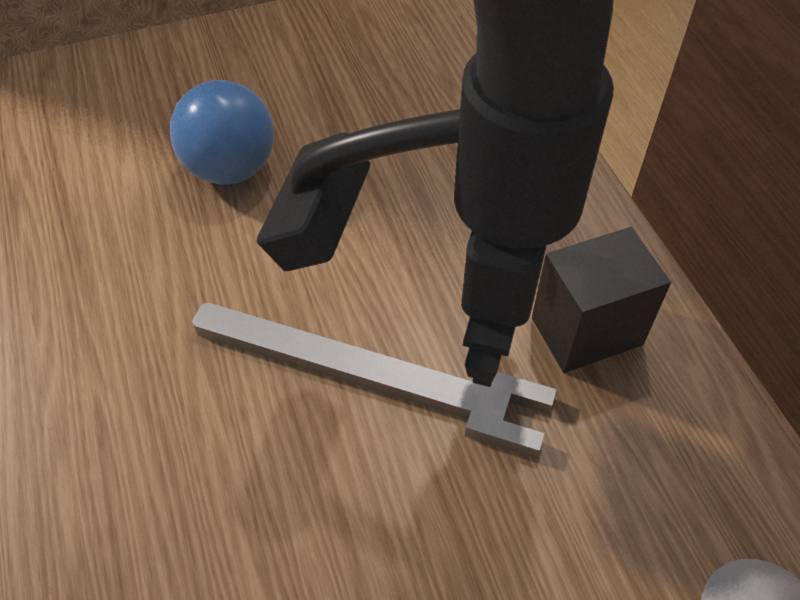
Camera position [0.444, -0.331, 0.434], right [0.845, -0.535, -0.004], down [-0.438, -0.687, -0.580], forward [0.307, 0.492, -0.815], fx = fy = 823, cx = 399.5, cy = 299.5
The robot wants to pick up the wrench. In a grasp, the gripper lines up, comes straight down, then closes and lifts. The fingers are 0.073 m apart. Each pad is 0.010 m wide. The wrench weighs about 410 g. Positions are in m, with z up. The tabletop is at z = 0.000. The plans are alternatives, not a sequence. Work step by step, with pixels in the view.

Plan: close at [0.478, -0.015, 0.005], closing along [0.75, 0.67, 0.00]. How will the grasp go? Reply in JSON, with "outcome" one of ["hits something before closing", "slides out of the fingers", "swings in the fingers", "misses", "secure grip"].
Open fingertips: [152, 375] and [201, 282]
Their height above the table: 0.005 m
Way in: clear.
Between the pads: nothing. They close 0.004 m to the side of it.
Answer: {"outcome": "misses"}

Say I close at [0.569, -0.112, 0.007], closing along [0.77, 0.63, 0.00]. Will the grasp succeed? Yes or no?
Open fingertips: [362, 423] and [402, 323]
Their height above the table: 0.007 m
Way in: clear.
The fingers overlap it by 0.004 m from their tips.
Width at the pads: 0.018 m
Once gripped, the pads press on it head-on.
Weight: about 410 g
Center of mass: [381, 373], 0.001 m horizontally from the middle of where it's gripped
The pads can hold that.
Answer: Yes

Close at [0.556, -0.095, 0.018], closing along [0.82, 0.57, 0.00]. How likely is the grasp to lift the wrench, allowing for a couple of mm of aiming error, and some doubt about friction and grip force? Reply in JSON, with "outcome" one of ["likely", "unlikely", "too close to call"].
Open fingertips: [322, 402] and [374, 305]
Their height above the table: 0.018 m
Way in: clear.
Between the pads: nothing. They close 0.007 m short of it.
Answer: {"outcome": "unlikely"}

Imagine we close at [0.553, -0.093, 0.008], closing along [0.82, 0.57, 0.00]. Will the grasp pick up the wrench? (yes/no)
Open fingertips: [317, 409] and [369, 314]
Their height above the table: 0.008 m
Way in: clear.
The fingers overlap it by 0.003 m from their tips.
Width at the pads: 0.018 m
Once gripped, the pads press on it head-on.
Weight: about 410 g
Center of mass: [381, 373], 0.024 m horizontally from the middle of where it's gripped
The pads can hold that.
Answer: yes

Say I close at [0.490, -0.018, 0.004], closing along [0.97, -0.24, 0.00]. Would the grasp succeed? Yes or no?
Open fingertips: [140, 339] and [255, 308]
Their height above the table: 0.004 m
Way in: clear.
The fingers overlap it by 0.007 m from their tips.
They meet a corner or a slope.
That's too steep for friction to hold.
Answer: No

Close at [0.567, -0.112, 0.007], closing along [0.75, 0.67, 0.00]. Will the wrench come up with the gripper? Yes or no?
Open fingertips: [362, 426] and [397, 325]
Their height above the table: 0.007 m
Way in: clear.
The fingers overlap it by 0.004 m from their tips.
Width at the pads: 0.019 m
Once gripped, the pads press on it head-on.
Weight: about 410 g
Center of mass: [381, 373], 0.000 m horizontally from the middle of where it's gripped
The pads can hold that.
Answer: Yes

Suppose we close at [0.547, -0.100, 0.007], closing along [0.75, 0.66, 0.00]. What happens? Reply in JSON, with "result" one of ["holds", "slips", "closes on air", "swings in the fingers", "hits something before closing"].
Open fingertips: [321, 426] and [360, 325]
Their height above the table: 0.007 m
Way in: clear.
The fingers overlap it by 0.004 m from their tips.
Width at the pads: 0.018 m
Once gripped, the pads press on it head-on.
Weight: about 410 g
Center of mass: [381, 373], 0.023 m horizontally from the middle of where it's gripped
The pads can hold that.
Answer: {"result": "holds"}
